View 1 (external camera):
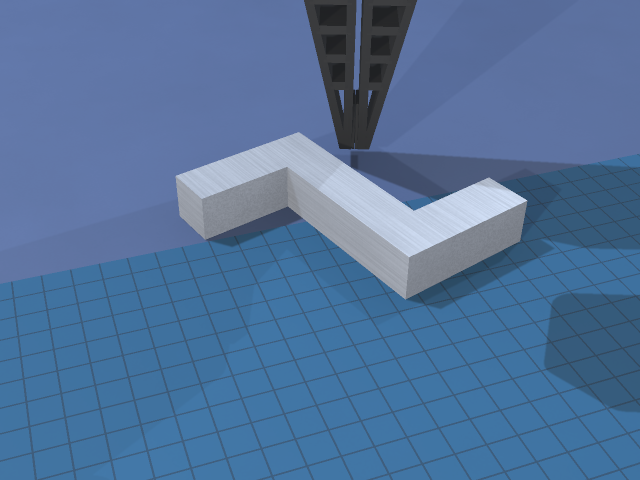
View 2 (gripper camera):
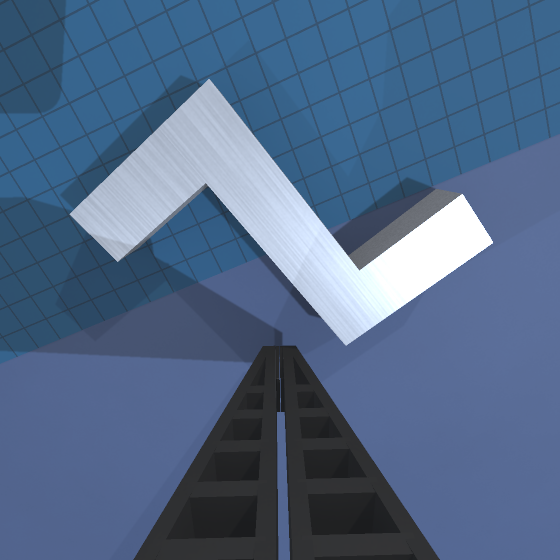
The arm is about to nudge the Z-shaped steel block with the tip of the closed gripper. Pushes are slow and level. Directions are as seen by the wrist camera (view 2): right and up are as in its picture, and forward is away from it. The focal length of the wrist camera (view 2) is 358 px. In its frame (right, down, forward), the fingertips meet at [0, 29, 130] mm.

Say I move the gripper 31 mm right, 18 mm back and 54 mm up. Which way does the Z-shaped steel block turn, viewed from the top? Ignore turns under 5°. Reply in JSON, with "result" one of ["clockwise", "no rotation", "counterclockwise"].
{"result": "counterclockwise"}

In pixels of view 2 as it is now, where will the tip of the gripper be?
[377, 202]

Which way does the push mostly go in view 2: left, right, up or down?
up

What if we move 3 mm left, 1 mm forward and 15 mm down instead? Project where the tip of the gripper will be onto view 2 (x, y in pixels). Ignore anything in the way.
[270, 401]
